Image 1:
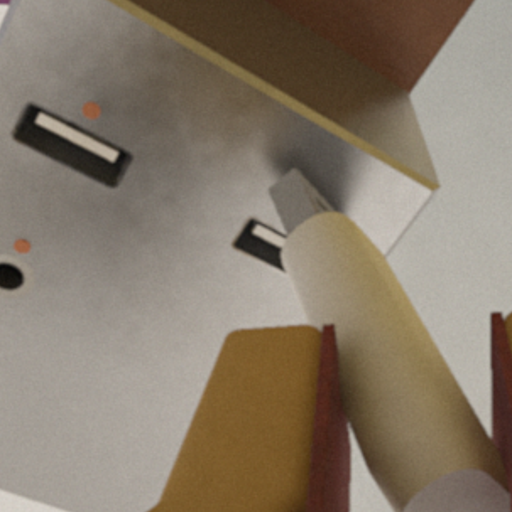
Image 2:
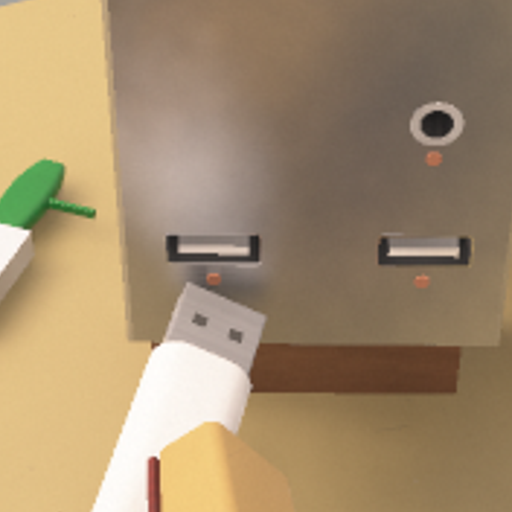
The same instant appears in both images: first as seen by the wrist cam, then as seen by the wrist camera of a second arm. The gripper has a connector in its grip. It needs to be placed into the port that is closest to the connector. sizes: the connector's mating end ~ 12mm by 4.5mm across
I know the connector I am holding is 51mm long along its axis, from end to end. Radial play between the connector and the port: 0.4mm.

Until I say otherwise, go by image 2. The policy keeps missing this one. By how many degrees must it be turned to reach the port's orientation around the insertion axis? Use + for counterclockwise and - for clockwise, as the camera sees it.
21.3°

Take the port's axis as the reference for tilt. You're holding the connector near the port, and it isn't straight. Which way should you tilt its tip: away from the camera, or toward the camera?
away

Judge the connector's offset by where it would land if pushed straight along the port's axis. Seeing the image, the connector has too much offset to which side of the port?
The right

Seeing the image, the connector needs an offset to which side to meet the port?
The left

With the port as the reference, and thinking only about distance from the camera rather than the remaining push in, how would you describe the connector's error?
Further from the camera than the target

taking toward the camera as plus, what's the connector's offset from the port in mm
-8 mm

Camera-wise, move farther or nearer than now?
Nearer

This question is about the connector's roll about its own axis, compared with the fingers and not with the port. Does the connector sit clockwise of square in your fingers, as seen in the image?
No

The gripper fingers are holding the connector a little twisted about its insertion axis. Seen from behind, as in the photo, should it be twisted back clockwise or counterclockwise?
Clockwise

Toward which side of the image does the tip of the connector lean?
Right

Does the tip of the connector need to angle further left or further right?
Further left
